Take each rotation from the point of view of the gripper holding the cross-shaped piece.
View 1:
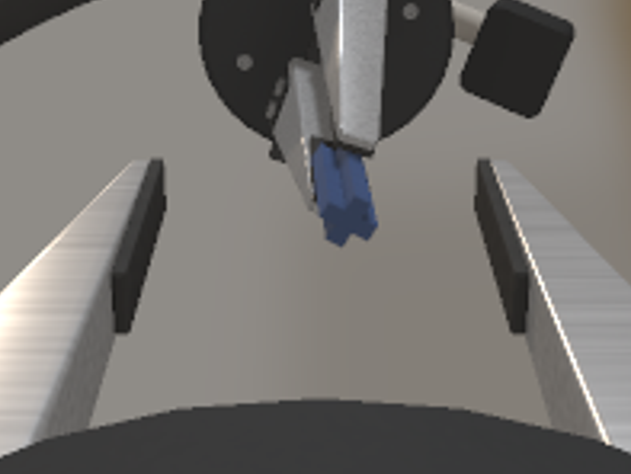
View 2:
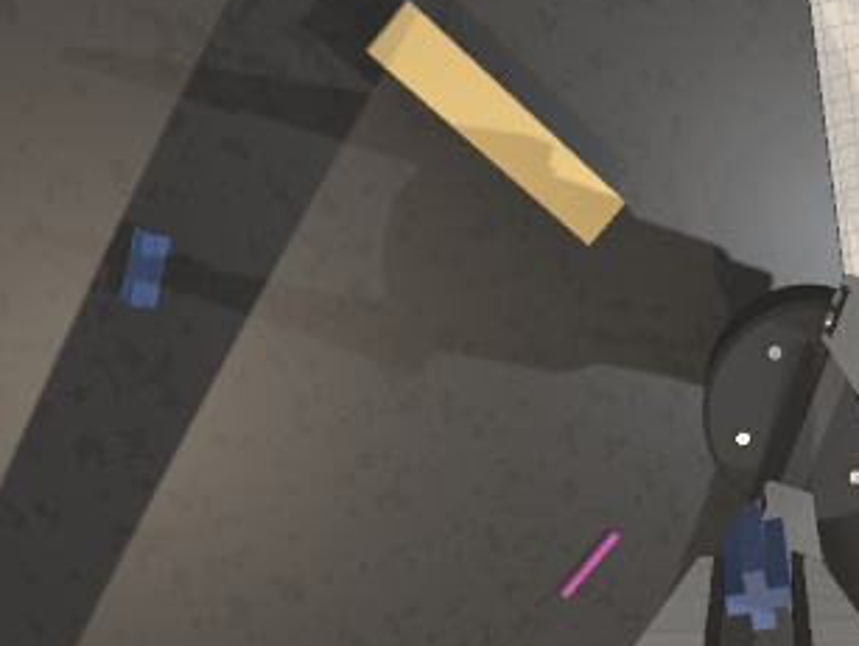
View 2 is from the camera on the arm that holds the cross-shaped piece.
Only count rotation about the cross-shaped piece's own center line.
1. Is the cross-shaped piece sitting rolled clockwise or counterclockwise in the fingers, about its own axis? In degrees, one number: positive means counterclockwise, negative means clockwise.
11
